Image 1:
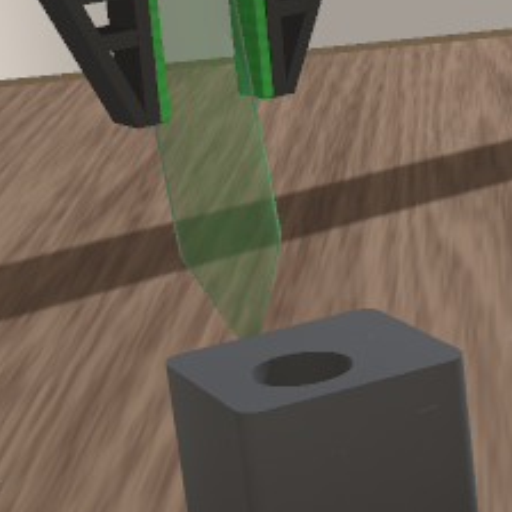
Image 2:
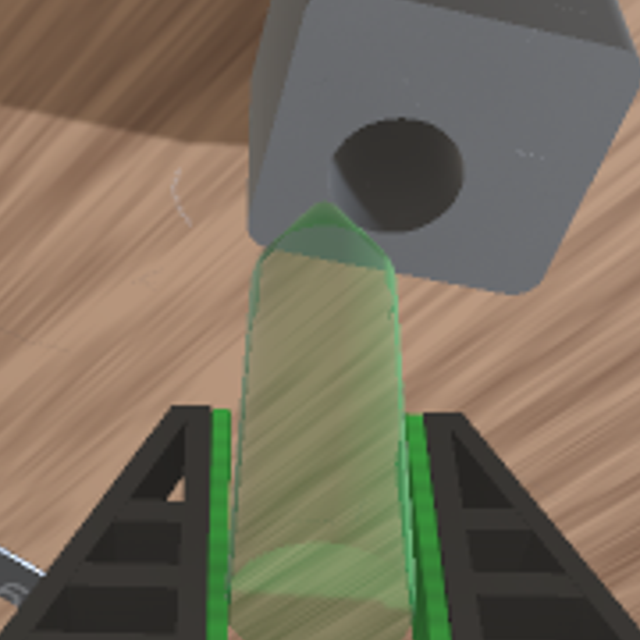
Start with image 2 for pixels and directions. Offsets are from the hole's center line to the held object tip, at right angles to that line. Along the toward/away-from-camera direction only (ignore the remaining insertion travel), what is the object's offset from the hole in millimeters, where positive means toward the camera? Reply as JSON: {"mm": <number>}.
{"mm": 1.7}

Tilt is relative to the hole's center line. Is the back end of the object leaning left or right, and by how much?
Left, 2°

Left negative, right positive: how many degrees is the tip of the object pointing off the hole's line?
2°

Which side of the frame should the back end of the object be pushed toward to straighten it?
Right

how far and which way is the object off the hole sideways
10.1 mm left

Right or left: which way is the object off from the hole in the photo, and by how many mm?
Left, 10.1 mm

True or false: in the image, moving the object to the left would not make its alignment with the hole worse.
False

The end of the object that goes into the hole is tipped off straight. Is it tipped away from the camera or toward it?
away

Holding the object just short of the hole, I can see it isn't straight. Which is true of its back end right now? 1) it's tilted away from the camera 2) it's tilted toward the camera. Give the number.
2

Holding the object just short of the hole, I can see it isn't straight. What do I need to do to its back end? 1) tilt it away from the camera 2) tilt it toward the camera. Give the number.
1
